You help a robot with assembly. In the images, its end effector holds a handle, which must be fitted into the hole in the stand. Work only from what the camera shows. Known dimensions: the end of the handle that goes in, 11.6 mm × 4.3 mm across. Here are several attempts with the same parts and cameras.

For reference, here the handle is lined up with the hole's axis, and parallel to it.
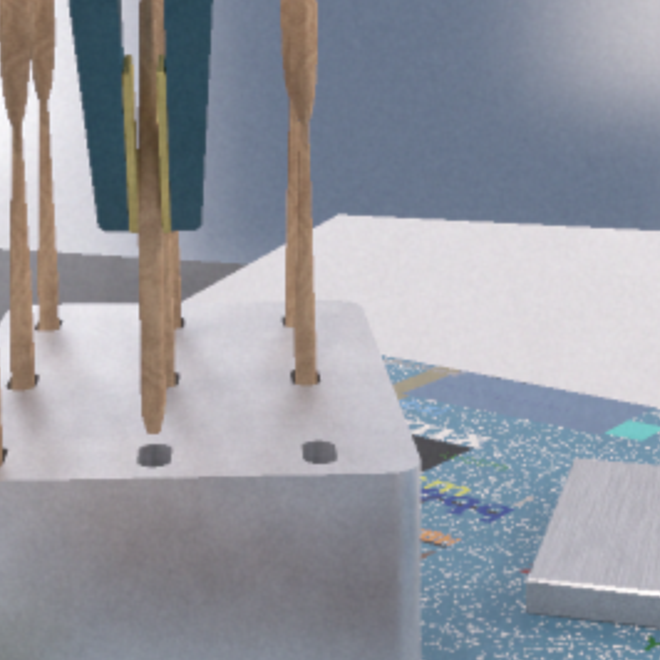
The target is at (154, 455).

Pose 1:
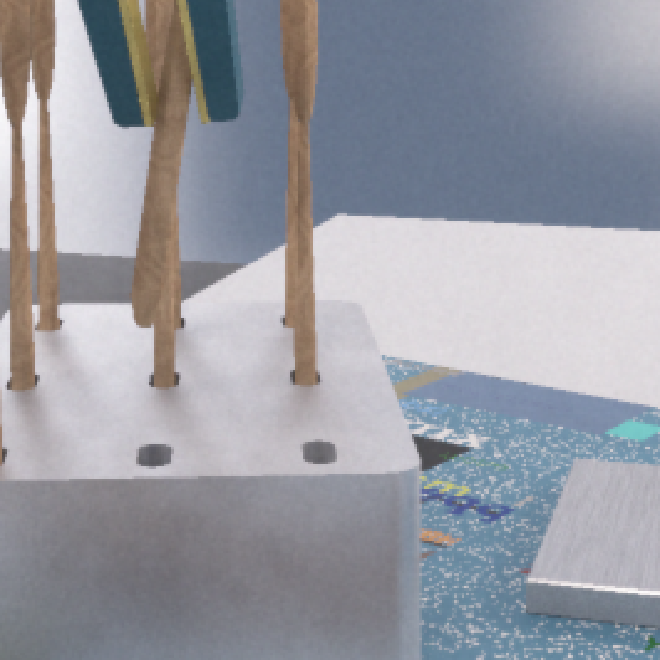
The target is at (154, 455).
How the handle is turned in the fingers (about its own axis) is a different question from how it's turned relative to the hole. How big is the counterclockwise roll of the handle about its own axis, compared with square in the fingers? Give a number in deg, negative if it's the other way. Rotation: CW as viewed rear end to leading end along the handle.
24
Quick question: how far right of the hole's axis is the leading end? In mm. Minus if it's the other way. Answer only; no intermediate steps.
-1.9
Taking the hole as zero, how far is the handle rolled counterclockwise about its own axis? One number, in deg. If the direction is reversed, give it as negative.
13
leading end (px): (142, 323)
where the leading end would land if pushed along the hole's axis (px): (144, 455)
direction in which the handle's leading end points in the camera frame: [-0.15, 0.98, 0.10]

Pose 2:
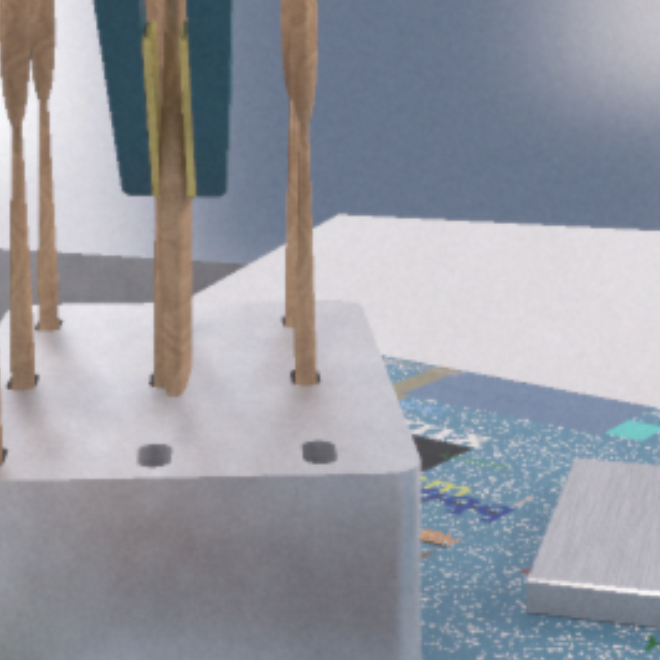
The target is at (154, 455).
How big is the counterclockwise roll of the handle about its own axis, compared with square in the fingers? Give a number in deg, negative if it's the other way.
-6
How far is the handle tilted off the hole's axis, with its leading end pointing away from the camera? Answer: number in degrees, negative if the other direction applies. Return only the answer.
0
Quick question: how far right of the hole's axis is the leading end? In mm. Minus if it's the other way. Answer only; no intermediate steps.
4.4
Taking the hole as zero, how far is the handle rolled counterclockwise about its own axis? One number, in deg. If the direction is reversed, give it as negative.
-11
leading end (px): (176, 391)
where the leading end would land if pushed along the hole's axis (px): (177, 447)
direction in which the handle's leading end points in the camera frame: [-0.01, 0.99, 0.11]

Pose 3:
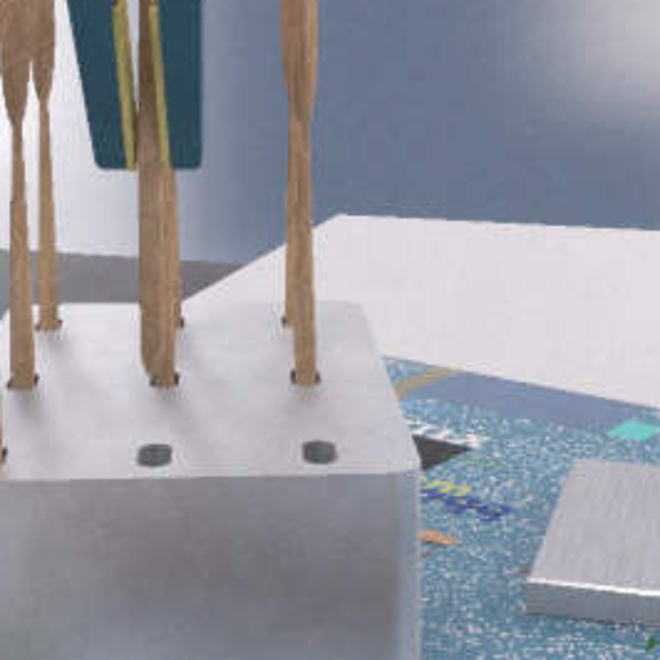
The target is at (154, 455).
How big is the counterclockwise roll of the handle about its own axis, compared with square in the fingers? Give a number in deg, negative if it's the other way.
5
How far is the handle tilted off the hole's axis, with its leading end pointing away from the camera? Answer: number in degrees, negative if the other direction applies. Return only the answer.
0
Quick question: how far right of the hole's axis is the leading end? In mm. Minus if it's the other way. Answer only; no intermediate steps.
0.0
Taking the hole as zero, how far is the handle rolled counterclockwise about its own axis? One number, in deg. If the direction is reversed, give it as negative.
0
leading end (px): (153, 370)
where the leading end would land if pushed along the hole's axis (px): (154, 456)
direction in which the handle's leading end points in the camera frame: [0.00, 0.99, 0.11]

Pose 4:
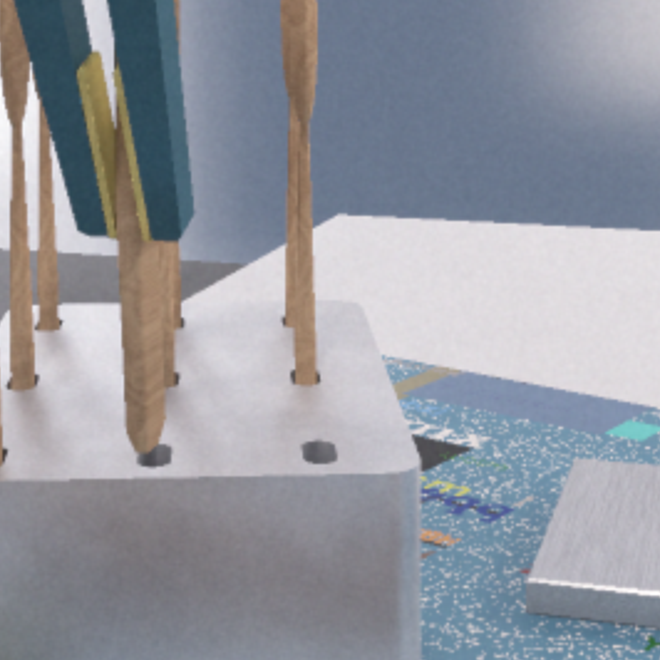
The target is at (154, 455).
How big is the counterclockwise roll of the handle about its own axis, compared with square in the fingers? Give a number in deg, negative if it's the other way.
0
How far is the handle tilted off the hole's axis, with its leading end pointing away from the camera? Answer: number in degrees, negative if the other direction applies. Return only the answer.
0
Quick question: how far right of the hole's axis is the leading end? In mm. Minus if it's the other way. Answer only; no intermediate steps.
-1.3
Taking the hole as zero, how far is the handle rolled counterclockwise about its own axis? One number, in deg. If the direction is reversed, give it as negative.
-19
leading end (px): (147, 447)
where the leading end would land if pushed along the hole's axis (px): (147, 483)
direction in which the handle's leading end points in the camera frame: [0.03, 0.99, 0.11]

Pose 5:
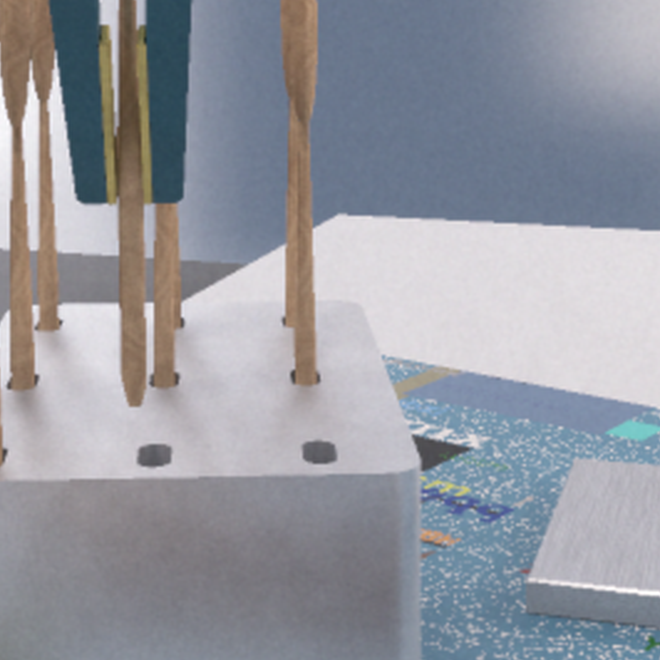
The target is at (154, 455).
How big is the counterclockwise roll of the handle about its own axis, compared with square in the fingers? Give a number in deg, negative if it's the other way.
7
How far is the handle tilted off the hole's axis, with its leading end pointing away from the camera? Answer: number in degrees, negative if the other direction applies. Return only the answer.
0
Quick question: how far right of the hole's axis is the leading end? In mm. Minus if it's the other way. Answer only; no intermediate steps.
-3.6
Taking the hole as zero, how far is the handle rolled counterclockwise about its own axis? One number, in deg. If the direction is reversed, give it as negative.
7
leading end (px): (134, 401)
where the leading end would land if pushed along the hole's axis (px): (135, 455)
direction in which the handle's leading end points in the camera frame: [0.01, 0.99, 0.11]
